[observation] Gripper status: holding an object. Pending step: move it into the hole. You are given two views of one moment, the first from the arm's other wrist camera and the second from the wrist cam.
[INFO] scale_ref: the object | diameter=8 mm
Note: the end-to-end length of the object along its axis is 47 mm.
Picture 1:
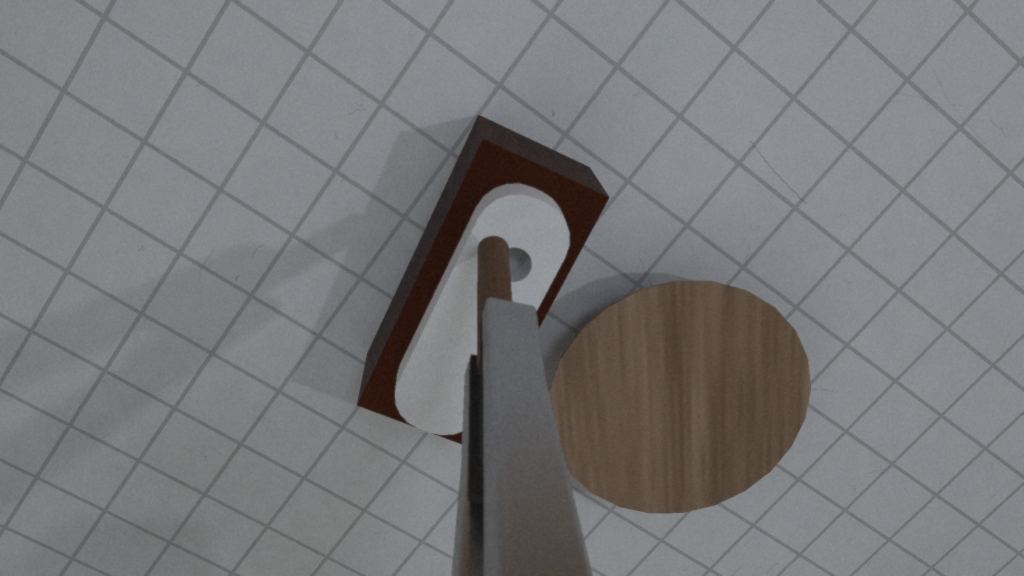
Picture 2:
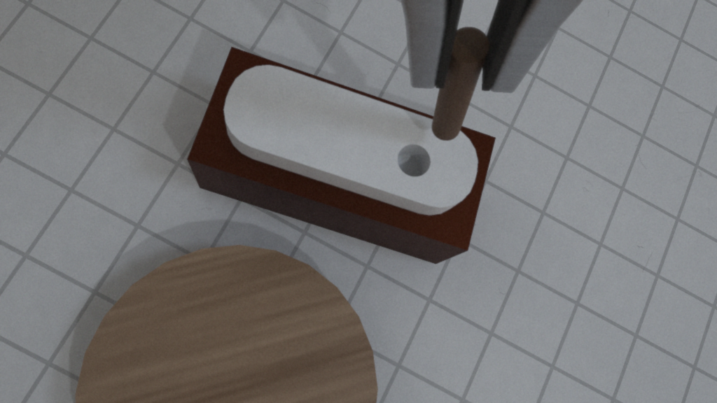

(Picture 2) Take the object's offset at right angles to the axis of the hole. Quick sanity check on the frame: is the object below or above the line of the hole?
Above

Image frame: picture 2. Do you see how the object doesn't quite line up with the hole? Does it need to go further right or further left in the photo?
It needs to go further left.

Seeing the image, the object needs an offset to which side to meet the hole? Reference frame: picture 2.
The left

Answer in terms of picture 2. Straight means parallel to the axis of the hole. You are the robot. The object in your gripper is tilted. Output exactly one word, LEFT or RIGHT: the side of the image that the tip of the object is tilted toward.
RIGHT

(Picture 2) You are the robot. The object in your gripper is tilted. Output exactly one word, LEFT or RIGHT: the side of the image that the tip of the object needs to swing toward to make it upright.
LEFT
